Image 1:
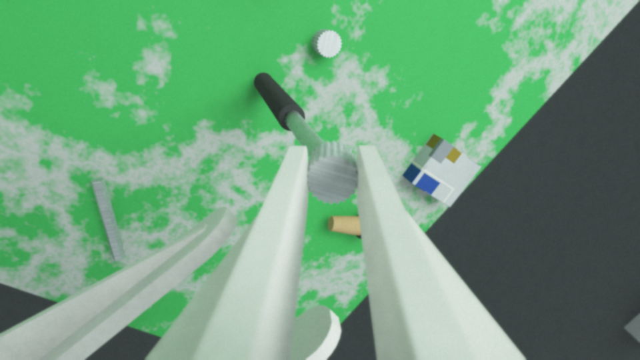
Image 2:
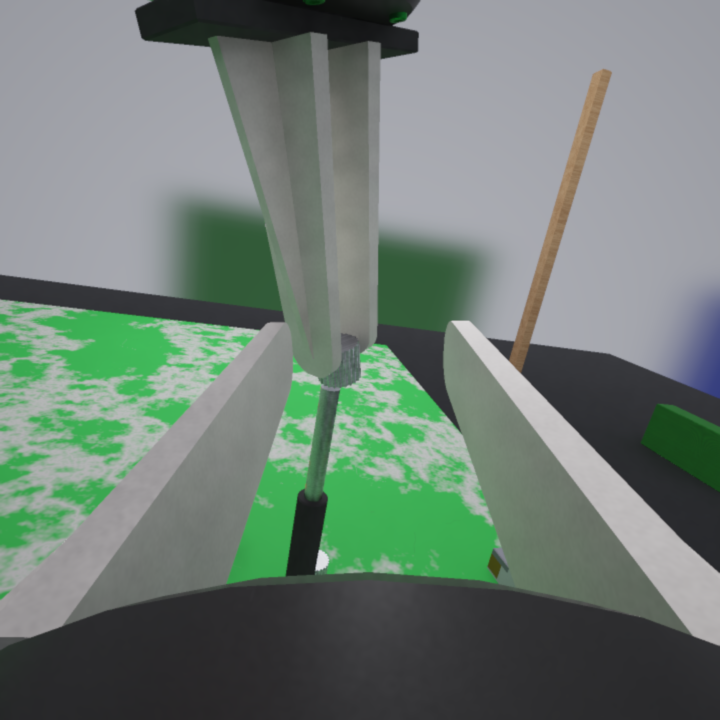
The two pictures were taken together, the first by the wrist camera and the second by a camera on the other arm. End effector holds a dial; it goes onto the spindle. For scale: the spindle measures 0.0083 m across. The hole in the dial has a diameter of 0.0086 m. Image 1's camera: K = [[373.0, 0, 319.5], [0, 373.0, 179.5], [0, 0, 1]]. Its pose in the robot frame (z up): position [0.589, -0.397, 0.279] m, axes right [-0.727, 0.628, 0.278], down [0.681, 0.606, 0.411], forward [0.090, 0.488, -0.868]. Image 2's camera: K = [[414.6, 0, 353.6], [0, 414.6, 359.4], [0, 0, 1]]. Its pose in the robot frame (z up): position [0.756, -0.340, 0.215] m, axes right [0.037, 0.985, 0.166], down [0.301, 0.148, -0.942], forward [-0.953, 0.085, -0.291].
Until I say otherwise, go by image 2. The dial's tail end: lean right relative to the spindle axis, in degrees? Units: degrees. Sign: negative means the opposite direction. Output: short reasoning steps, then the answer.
Leading end at (339, 376)
10 mm back along its center line: (337, 355)
If it were straight, that would be at (343, 353)
The difference has a component of 5.5 px left
At about 2.47 px/mm, that's 5.5 / 2.47 = 2.2 mm
Its tail end leans asin(2.2 / 10) = 13° that way, so its leading end points right
=> -13
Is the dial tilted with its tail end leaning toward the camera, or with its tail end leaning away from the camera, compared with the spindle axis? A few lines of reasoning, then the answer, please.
Leading end at (339, 376)
10 mm back along its center line: (337, 355)
If it were straight, that would be at (343, 353)
The difference has a component of 1.5 px toward the camera
At about 0.7 px/mm, that's 1.5 / 0.7 = 2.1 mm
Its tail end leans asin(2.1 / 10) = 12° that way, so its leading end points away from the camera
=> toward
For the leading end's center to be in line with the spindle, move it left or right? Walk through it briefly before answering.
Leading end at (339, 376), spindle at (330, 387)
Gap along the axis ≈ 5.0 mm
Pushed straight on, it lands at (337, 387)
Its miss has a component of 7.0 px right
Scale that way ≈ 2.41 px/mm
Offset = 7.0 / 2.41 = 2.9 mm
=> left
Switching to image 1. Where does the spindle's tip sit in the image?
(321, 155)
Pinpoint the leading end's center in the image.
(332, 163)
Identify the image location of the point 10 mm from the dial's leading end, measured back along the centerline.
(332, 173)
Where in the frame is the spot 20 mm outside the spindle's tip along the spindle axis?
(338, 176)
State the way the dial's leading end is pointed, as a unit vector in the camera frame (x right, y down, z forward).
[0.03, -0.39, 0.92]
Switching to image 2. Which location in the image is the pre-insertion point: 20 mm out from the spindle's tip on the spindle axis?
(338, 341)
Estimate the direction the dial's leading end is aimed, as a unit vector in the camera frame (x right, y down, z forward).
[0.06, 0.87, 0.49]
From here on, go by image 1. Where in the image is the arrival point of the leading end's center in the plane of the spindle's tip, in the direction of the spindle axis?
(328, 159)
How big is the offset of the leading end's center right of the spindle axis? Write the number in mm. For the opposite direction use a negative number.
+2.6
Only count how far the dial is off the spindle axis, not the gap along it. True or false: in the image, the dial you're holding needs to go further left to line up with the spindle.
True
